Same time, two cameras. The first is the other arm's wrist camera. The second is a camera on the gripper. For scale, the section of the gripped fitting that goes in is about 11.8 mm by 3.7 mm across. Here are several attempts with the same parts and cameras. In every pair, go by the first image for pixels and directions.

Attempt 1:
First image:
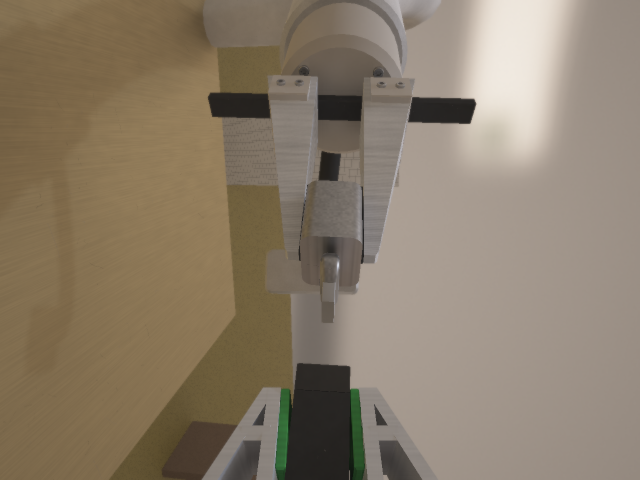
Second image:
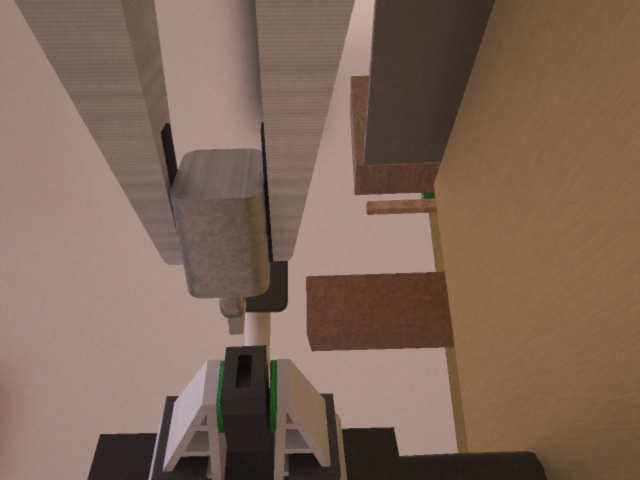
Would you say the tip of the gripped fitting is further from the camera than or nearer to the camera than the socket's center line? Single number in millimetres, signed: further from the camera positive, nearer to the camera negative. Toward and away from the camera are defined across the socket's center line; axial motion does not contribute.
0.0

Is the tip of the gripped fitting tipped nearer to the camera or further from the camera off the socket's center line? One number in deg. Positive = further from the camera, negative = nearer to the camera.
0.0

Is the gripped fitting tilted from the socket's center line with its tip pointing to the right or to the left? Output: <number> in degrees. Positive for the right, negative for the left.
0.0

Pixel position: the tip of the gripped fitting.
[327, 312]

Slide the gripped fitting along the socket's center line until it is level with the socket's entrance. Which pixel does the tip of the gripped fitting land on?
[323, 381]

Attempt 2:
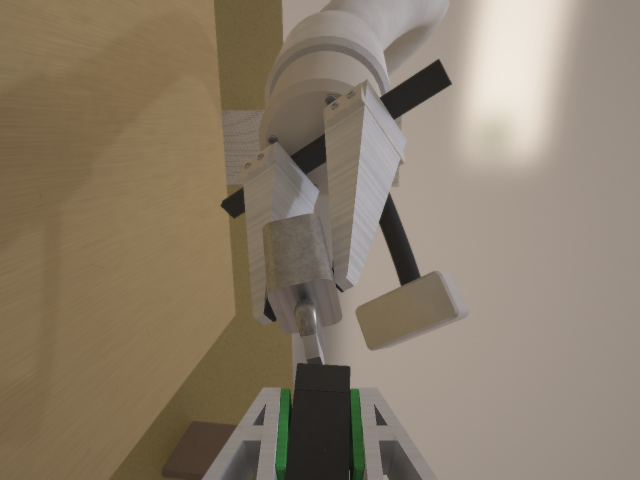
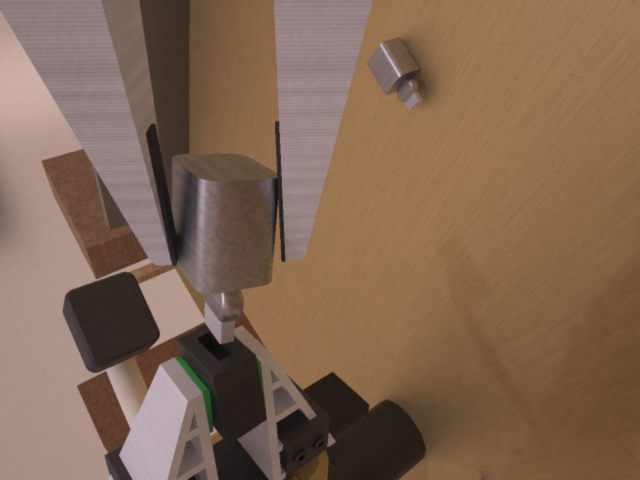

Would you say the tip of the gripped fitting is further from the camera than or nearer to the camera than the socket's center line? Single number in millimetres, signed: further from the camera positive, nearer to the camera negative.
0.0

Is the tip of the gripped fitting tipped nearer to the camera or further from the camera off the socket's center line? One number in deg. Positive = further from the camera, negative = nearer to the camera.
-1.1

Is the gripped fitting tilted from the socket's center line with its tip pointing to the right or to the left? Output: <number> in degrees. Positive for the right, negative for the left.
12.6

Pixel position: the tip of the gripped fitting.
[316, 367]

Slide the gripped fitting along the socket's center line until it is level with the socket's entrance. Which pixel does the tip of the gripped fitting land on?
[315, 381]

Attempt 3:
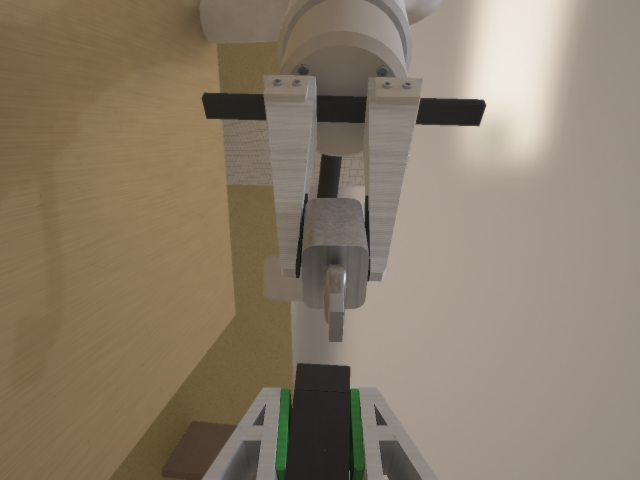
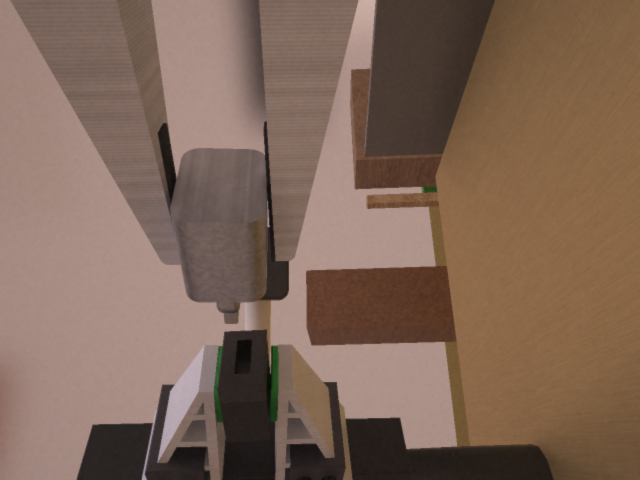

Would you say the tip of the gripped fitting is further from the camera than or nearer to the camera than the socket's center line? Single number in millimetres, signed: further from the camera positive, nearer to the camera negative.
-8.3

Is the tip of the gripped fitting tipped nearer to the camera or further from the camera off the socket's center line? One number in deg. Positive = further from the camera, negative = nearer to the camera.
-11.5

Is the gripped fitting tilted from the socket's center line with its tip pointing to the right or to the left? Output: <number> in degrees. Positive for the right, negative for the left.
3.0

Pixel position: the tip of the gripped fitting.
[336, 327]

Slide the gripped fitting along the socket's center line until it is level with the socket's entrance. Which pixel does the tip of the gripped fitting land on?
[334, 368]

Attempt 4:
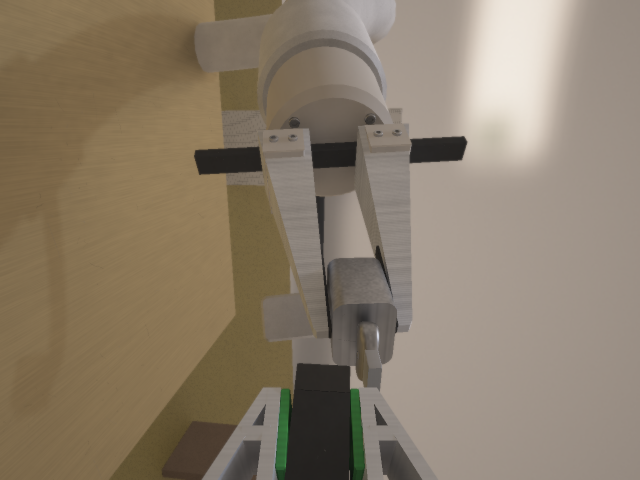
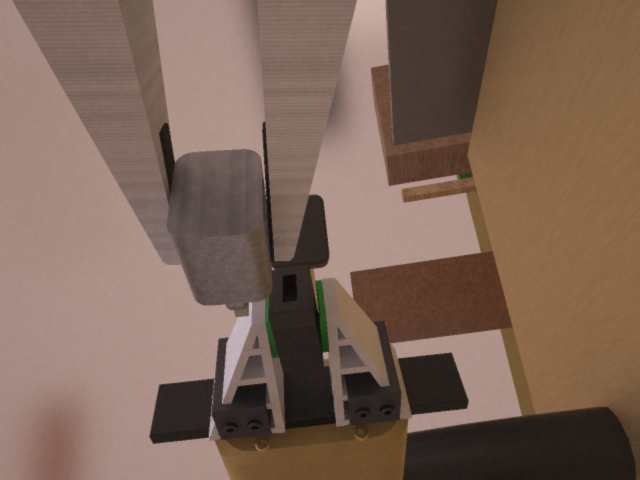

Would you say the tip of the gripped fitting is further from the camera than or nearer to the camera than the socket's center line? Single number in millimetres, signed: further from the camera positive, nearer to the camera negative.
5.1

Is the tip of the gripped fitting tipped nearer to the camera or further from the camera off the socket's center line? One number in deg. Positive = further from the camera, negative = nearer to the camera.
-19.2

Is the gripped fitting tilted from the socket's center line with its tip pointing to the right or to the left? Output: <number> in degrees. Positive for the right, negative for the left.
7.2

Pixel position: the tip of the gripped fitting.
[374, 383]

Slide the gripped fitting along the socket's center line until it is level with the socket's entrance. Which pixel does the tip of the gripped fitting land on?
[374, 392]
